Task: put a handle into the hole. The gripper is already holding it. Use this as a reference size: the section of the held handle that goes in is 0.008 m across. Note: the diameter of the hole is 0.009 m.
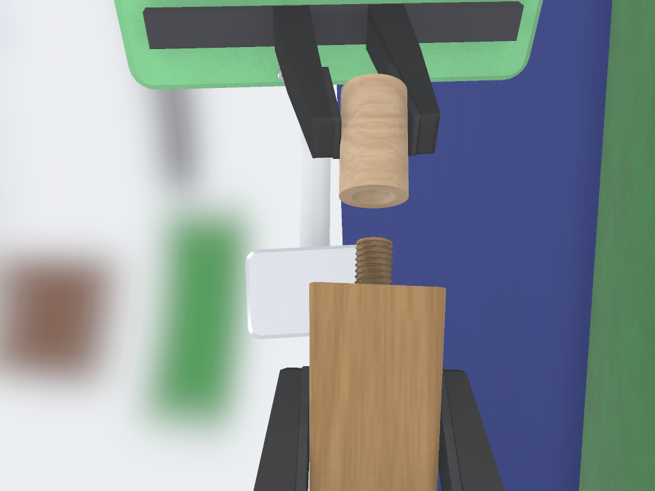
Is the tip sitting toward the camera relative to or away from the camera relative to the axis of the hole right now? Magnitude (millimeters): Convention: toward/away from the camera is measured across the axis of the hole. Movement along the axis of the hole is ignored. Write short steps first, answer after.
Tip at (374, 242), hole at (373, 197)
Gap along the axis ≈ 7.5 mm
Pushed straight in, it lands at (374, 208)
Its miss has a component of 11.6 px away from the camera
Scale that way ≈ 1.57 px/mm
Offset = 11.6 / 1.57 = 7.4 mm
Answer: 7.4 mm away

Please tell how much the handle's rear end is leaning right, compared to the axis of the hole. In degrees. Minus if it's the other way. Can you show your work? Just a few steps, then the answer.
Tip at (374, 242)
30 mm back along its center line: (371, 387)
If it were straight, that would be at (373, 387)
The difference has a component of 2.5 px left
At about 5.07 px/mm, that's 2.5 / 5.07 = 0.5 mm
Its rear end leans asin(0.5 / 30) = 1° that way, so its tip points right
Answer: -1

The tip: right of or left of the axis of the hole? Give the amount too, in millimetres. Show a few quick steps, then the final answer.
Tip at (374, 242), hole at (373, 197)
Gap along the axis ≈ 7.5 mm
Pushed straight in, it lands at (374, 208)
Its miss has a component of 0.8 px right
Scale that way ≈ 4.78 px/mm
Offset = 0.8 / 4.78 = 0.2 mm
Answer: 0.2 mm right

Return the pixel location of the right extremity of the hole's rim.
(395, 197)

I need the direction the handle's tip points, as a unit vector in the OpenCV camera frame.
[0.04, -0.95, 0.29]
